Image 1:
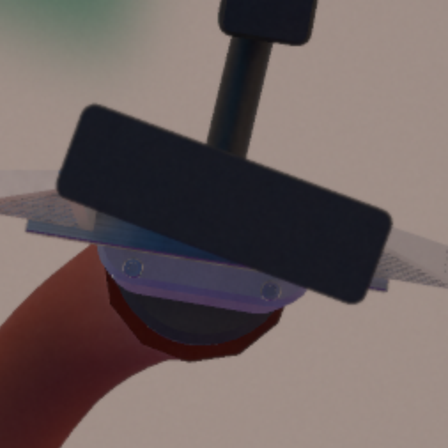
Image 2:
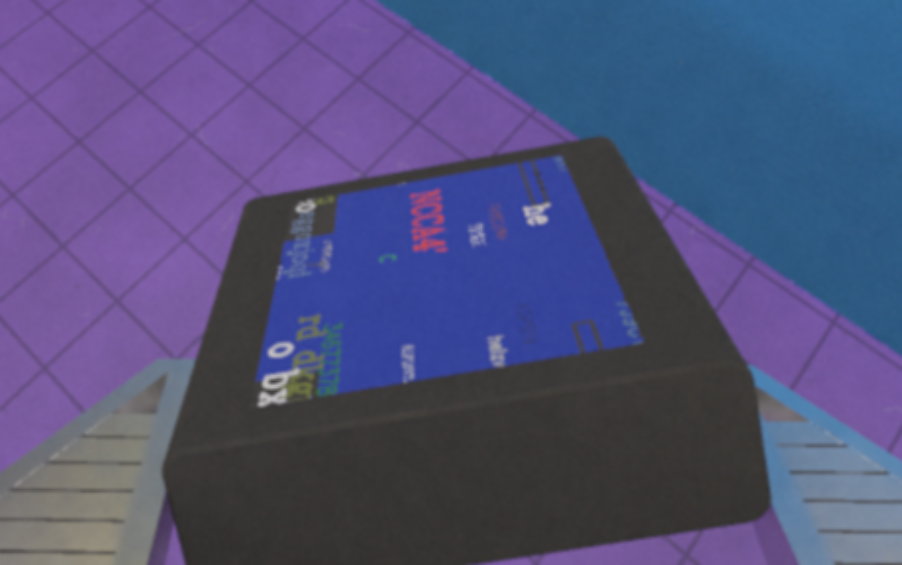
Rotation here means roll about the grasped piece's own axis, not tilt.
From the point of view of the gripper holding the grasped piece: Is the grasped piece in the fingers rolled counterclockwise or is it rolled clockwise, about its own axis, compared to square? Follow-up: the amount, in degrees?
Counterclockwise, 11°

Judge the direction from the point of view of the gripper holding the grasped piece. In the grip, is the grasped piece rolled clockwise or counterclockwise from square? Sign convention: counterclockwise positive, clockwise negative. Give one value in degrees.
+11

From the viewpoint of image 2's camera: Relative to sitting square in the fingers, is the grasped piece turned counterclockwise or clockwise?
Counterclockwise
